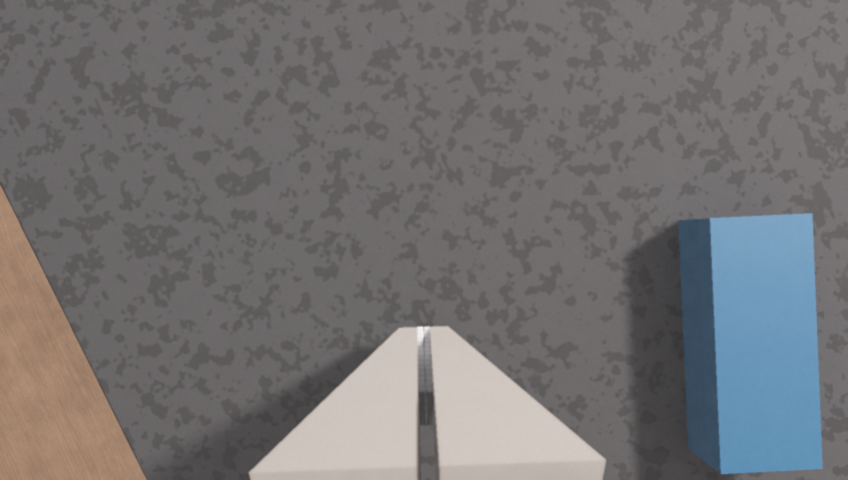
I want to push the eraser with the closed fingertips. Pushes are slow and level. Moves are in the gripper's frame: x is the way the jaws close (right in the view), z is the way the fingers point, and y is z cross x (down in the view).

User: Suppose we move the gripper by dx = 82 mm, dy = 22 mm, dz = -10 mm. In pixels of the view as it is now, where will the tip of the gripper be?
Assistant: (753, 428)

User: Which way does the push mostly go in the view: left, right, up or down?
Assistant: right

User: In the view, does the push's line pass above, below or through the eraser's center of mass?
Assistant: Below it

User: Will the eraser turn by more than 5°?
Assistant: Yes.

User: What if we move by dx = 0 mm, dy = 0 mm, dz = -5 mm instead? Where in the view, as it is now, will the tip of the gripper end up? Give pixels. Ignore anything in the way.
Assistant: (424, 355)

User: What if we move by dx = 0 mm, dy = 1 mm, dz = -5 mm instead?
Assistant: (424, 356)
